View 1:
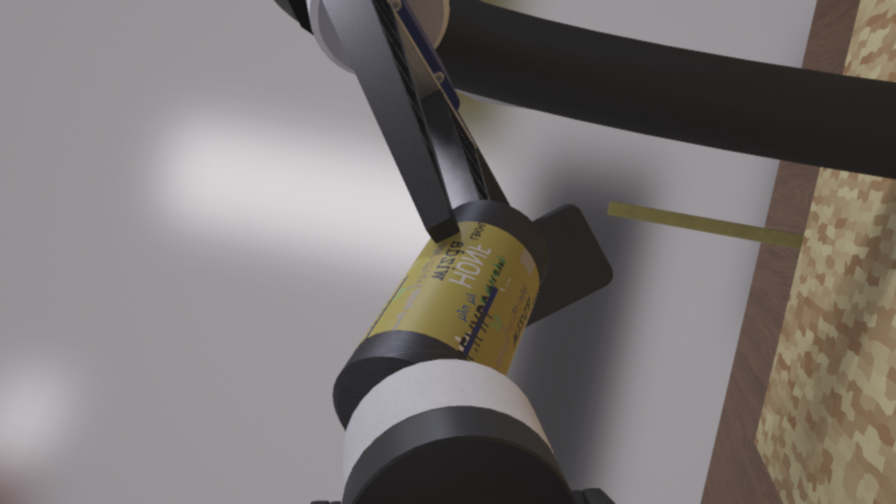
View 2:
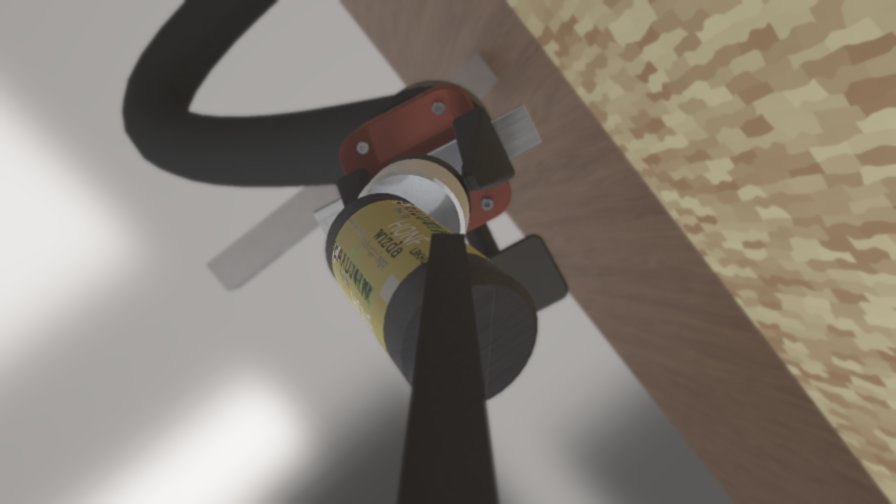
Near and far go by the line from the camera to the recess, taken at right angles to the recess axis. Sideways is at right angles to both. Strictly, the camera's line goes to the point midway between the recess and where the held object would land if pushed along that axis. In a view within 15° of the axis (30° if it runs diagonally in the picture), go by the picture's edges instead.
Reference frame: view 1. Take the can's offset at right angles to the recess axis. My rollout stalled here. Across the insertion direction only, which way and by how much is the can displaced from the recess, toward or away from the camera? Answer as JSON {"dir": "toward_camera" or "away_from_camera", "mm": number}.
{"dir": "away_from_camera", "mm": 1.6}

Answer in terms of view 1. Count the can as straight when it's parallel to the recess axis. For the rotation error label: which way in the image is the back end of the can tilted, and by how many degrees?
Right, 27°

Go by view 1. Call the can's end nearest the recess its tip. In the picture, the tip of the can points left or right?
left

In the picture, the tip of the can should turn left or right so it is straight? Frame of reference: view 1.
right

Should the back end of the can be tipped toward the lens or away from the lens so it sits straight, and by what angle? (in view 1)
Away from the lens, 13°

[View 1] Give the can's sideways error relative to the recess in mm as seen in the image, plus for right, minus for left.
-6.9 mm
